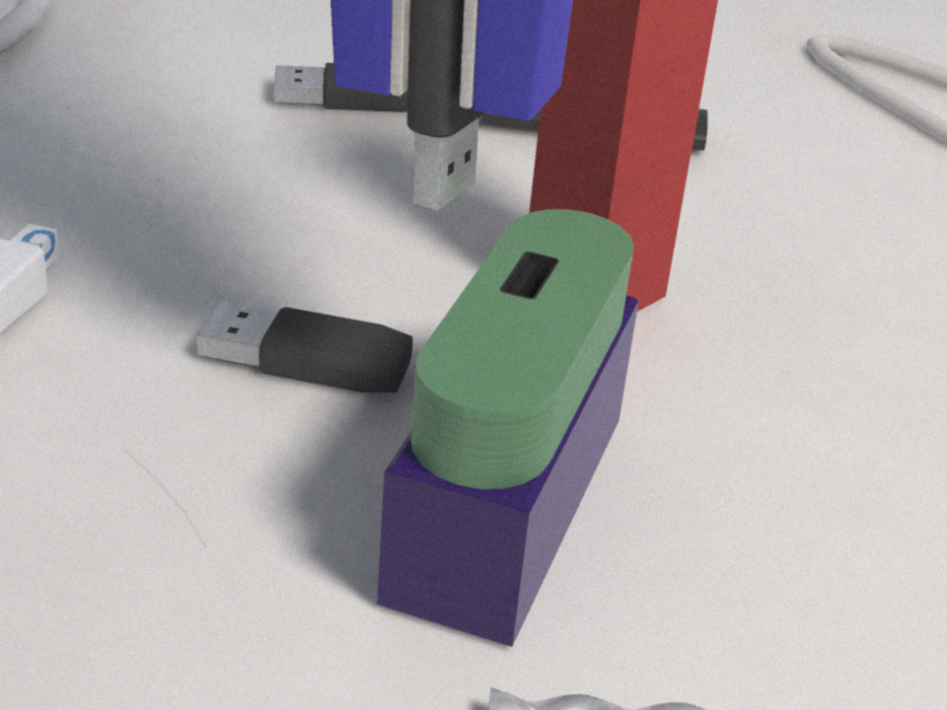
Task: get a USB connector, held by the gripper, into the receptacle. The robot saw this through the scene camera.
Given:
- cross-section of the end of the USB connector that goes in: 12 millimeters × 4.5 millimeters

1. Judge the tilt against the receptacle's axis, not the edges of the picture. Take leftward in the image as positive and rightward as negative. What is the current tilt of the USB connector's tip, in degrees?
-2°
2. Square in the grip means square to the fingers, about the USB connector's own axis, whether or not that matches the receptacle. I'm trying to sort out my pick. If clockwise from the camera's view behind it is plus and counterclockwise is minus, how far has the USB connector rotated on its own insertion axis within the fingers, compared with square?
8°
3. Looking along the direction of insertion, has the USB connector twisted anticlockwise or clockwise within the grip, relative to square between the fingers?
clockwise
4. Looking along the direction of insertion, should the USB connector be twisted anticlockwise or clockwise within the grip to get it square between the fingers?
anticlockwise
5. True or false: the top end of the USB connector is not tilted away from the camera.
False
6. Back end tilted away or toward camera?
away
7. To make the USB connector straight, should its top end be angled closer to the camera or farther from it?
It should be angled closer to the camera.
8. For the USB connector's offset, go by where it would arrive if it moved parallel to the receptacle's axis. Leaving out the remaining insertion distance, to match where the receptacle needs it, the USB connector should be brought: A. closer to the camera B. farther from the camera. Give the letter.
A
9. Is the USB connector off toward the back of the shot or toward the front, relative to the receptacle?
Toward the back
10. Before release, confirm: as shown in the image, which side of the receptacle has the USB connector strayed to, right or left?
Left
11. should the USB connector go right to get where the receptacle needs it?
yes
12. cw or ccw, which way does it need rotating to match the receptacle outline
ccw
